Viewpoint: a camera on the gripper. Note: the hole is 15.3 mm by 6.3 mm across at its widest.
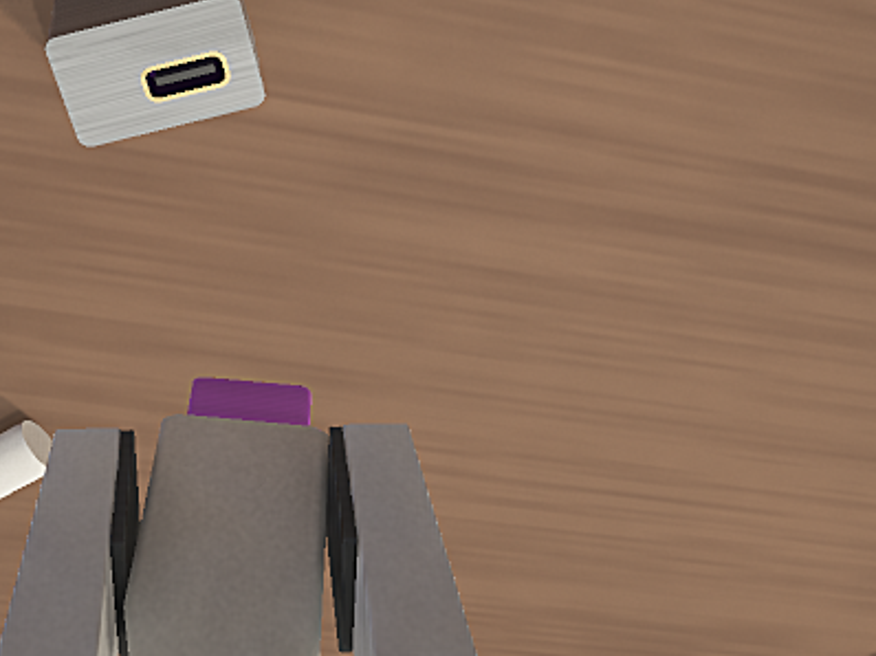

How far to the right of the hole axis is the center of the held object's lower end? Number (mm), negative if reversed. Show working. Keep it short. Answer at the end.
Tip at [251, 395], hole at [185, 77]
Gap along the axis ≈ 83.6 mm
Pushed straight in, it lands at [215, 65]
Its miss has a component of 30.6 px to the right
Scale that way ≈ 5.14 px/mm
Offset = 30.6 / 5.14 = 6.0 mm
=> 6.0
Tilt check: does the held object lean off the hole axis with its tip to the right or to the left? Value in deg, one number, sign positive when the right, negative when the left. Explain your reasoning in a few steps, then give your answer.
Tip at [251, 395]
30 mm back along its center line: [221, 642]
If it were straight, that would be at [277, 626]
The difference has a component of 57.4 px to the left
At about 9.99 px/mm, that's 57.4 / 9.99 = 5.7 mm
Its rear end leans asin(5.7 / 30) = 11° that way, so its tip points to the right
=> 11
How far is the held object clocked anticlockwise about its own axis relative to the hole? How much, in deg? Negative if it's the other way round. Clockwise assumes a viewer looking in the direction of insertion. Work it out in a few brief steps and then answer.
Across its tip, its midline runs from [193, 390] to [311, 400]
Matched to the hole, that would run from [195, 398] to [309, 391]
So it's rolled about 13° clockwise
=> -13
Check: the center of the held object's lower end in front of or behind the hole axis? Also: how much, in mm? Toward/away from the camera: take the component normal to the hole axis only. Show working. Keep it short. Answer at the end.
Tip at [251, 395], hole at [185, 77]
Gap along the axis ≈ 83.6 mm
Pushed straight in, it lands at [215, 65]
Its miss has a component of 8.6 px toward the viewer
Scale that way ≈ 4.47 px/mm
Offset = 8.6 / 4.47 = 1.9 mm
=> In front, 1.9 mm
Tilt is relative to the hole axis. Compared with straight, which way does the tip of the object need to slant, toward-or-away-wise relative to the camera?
Away from the camera
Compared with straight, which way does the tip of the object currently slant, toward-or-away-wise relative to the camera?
Toward the camera
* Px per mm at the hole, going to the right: 5.1
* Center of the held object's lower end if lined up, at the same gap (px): [205, 411]
